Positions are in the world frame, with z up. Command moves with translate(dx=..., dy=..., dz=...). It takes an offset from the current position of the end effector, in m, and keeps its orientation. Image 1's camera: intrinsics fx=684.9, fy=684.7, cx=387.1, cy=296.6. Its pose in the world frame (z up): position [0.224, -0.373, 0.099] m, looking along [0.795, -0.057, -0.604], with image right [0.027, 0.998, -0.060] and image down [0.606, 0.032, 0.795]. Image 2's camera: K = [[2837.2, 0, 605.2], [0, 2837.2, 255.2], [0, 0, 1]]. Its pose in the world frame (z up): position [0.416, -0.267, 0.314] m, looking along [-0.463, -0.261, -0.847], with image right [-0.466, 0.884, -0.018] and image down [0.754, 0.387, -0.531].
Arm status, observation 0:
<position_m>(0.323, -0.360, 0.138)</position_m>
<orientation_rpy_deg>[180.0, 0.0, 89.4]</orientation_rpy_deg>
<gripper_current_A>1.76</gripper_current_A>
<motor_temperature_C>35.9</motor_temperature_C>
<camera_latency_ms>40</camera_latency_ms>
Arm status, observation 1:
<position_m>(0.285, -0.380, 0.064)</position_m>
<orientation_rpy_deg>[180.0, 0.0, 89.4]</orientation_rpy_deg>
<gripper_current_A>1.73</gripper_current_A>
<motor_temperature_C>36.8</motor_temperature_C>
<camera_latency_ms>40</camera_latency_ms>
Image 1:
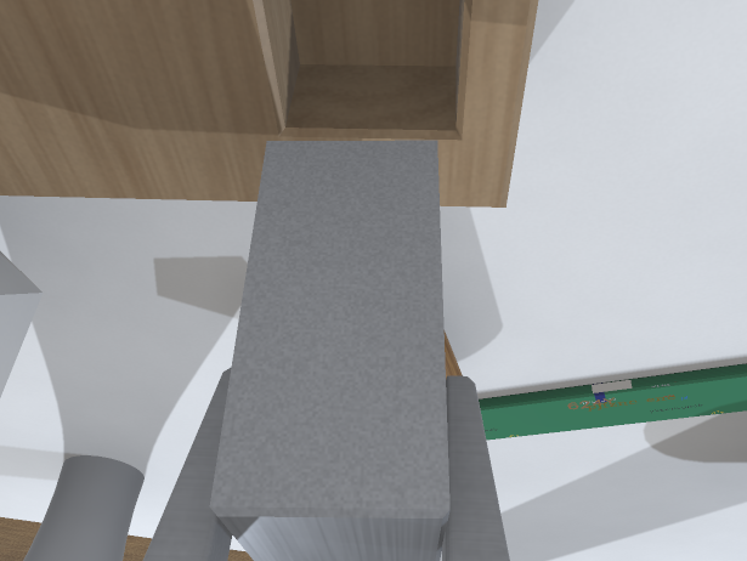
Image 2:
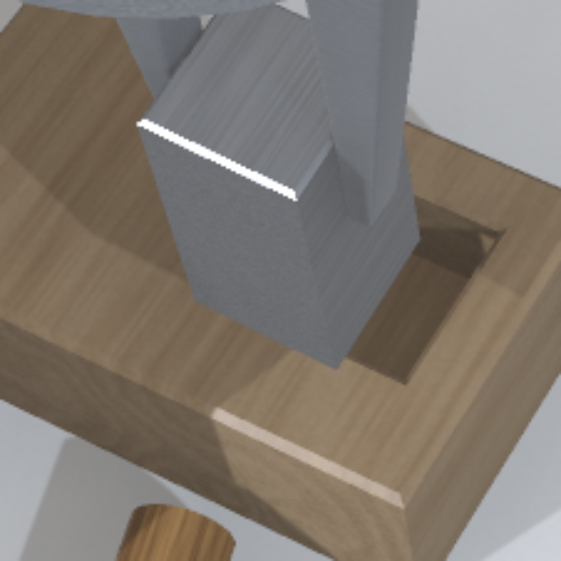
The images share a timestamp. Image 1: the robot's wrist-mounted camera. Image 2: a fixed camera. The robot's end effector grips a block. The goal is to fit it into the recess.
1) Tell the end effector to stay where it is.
translate(dx=0.000, dy=0.000, dz=0.000)

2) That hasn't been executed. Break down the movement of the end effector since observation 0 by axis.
(-0.038, -0.020, -0.074)

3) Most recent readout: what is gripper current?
1.73 A
